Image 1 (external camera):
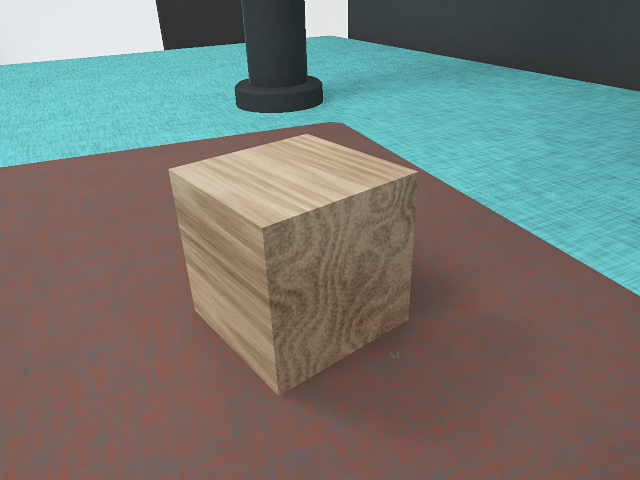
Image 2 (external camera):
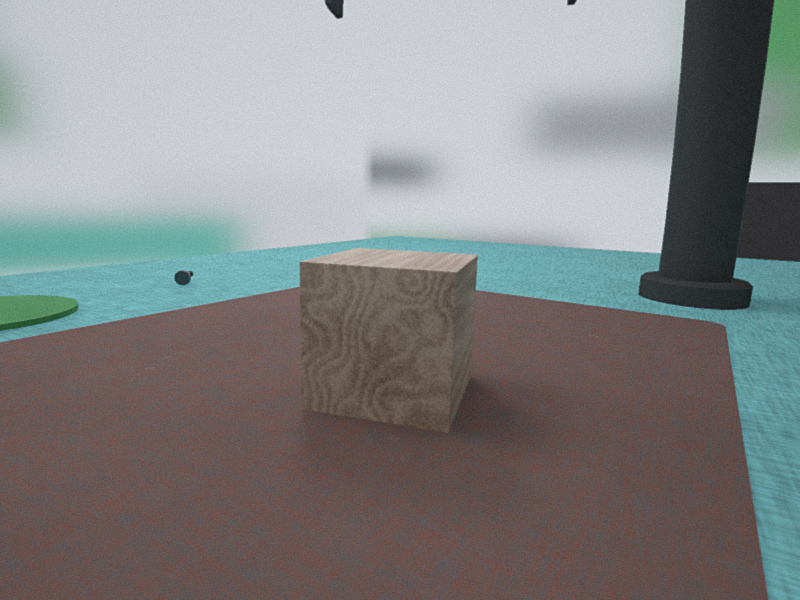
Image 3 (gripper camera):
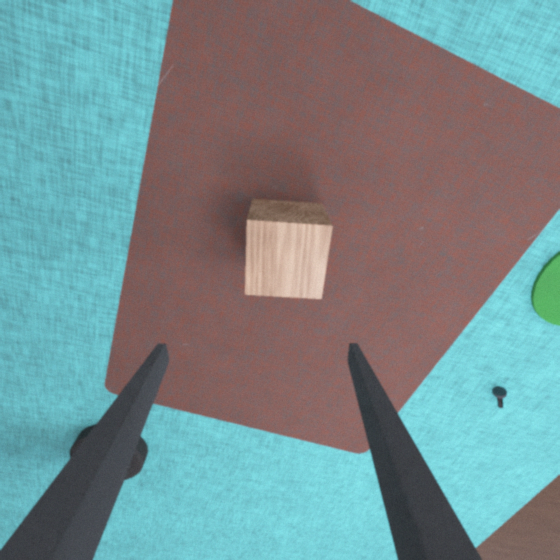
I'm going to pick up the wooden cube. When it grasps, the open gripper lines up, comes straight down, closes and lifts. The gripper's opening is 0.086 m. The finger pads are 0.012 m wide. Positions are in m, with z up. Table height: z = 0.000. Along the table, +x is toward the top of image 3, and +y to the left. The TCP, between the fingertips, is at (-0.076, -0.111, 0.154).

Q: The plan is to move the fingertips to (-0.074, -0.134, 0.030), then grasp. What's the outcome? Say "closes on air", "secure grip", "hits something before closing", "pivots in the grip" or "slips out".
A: secure grip

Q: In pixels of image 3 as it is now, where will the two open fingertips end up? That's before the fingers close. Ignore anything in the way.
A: (240, 248) and (347, 248)

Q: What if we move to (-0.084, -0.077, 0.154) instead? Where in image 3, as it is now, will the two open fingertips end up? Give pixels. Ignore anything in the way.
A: (100, 363) and (277, 363)

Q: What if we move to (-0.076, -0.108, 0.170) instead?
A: (150, 376) and (349, 376)

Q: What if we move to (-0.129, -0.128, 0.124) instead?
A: (222, 385) and (357, 385)

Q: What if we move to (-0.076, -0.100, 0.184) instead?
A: (118, 402) and (335, 401)

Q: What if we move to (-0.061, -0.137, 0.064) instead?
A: (240, 249) and (363, 249)

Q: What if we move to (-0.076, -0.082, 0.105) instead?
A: (144, 299) and (285, 298)

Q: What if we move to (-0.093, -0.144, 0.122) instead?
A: (245, 338) and (391, 337)

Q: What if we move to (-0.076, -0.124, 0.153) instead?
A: (196, 350) and (376, 350)
